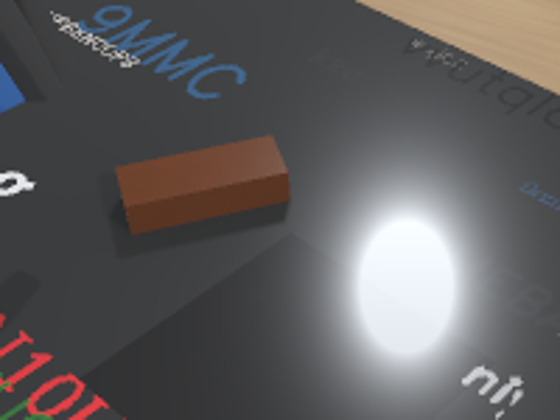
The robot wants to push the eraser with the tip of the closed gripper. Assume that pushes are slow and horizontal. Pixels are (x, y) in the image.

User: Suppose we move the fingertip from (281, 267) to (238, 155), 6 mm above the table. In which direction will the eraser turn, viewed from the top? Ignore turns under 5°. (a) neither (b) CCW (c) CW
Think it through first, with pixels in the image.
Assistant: In the image, it goes mostly up.
The center of mass is at (203, 183).
The push's line passes right of the center of mass.
Pushing up, right of the center of mass, turns it counterclockwise.
Answer: b
